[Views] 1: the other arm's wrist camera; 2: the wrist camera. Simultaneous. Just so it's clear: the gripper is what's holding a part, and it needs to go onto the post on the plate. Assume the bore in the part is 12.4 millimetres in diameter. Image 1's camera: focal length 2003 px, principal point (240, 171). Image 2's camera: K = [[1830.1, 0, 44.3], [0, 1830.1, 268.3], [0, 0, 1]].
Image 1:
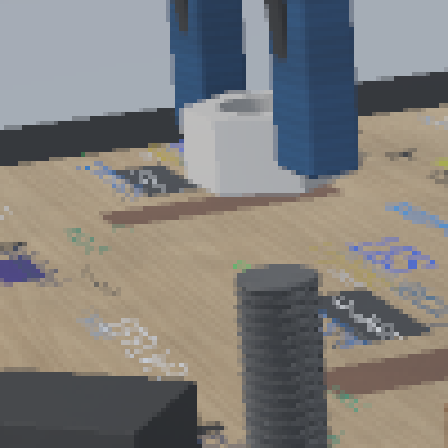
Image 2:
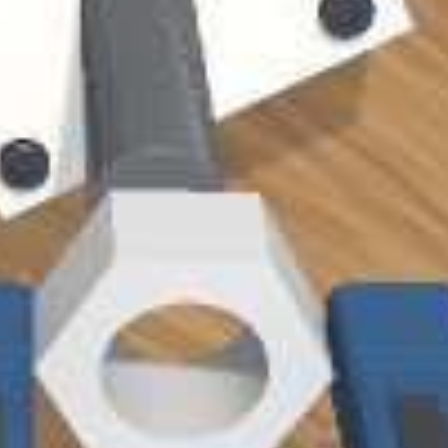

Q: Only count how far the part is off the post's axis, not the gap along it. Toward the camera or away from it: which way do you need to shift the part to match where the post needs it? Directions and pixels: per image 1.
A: Toward
